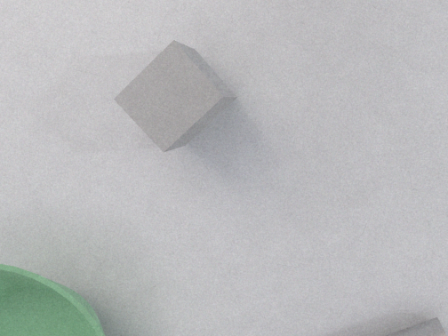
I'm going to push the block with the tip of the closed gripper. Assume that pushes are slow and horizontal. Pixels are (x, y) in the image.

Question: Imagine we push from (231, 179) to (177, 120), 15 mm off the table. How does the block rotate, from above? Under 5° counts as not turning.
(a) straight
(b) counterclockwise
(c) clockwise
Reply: c
